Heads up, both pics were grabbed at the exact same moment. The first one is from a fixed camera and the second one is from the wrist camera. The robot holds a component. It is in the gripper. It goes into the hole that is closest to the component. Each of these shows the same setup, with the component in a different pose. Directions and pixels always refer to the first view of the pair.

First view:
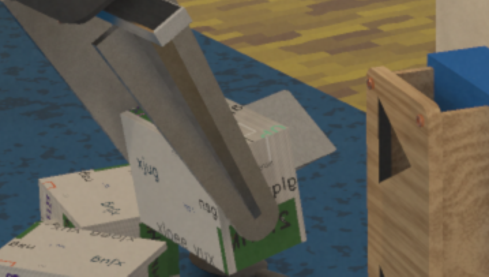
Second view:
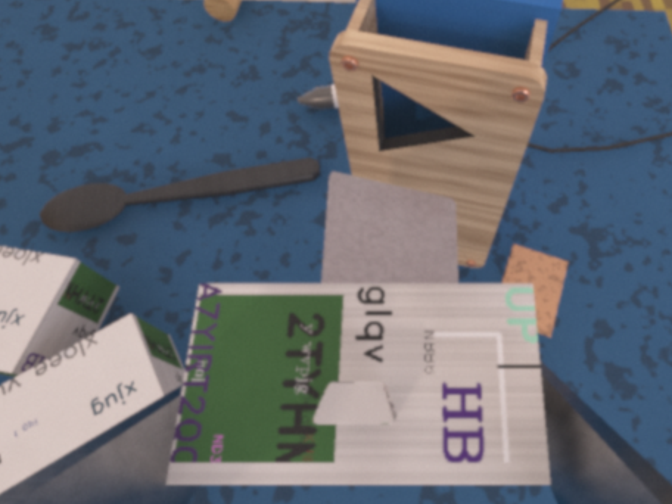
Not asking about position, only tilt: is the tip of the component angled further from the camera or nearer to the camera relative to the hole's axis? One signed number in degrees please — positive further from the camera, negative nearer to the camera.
9
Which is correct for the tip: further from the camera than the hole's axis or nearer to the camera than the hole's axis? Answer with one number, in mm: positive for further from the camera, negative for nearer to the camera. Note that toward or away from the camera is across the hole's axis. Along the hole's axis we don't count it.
-3.8
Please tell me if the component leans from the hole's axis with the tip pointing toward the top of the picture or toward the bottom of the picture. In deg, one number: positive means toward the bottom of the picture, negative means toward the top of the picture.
-12
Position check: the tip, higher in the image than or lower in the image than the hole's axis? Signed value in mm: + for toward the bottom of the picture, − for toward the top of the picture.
-8.6
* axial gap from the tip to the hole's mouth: 30.3 mm

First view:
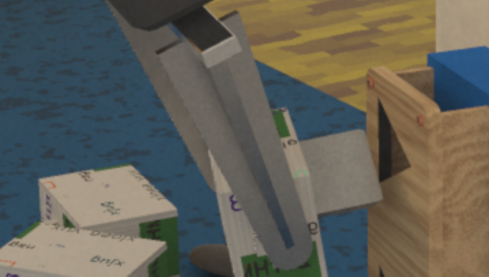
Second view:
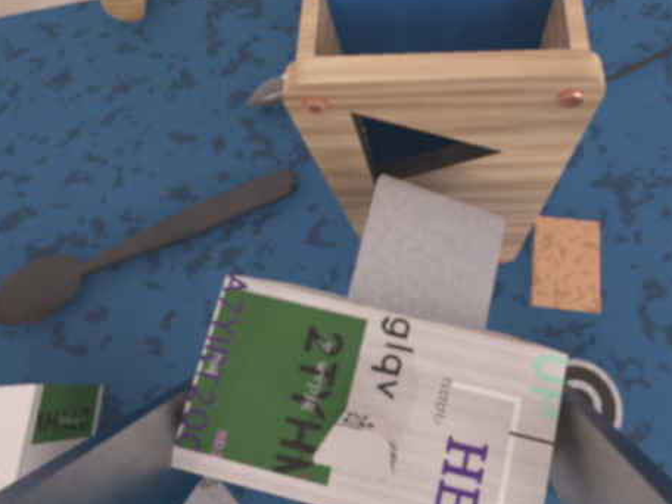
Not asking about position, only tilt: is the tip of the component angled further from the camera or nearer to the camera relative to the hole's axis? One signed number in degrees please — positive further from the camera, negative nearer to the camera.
-16
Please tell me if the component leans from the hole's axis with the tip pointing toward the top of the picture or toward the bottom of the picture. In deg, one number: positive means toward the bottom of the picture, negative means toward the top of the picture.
-3
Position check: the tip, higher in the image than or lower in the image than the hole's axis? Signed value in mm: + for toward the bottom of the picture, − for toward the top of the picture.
9.3
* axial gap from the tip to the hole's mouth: 6.8 mm

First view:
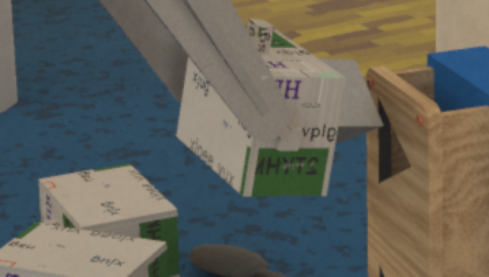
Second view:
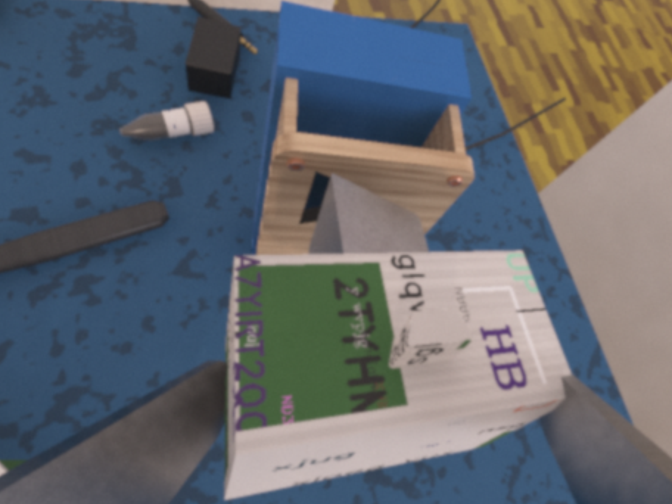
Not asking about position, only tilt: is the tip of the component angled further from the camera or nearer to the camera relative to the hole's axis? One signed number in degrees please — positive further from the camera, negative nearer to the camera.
8
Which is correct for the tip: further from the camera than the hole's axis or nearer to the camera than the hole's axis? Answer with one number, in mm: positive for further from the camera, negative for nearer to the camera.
-5.9
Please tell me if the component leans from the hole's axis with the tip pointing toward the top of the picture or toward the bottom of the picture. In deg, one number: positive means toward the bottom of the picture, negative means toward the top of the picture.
8
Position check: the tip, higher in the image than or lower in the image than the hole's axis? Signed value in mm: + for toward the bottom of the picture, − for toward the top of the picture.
-14.8
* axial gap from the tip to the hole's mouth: 10.5 mm
